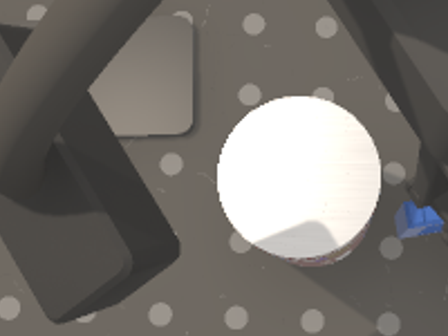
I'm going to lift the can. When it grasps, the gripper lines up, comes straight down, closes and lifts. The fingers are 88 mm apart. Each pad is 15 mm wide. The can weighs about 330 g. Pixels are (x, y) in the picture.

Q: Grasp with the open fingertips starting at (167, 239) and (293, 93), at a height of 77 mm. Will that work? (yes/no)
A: no
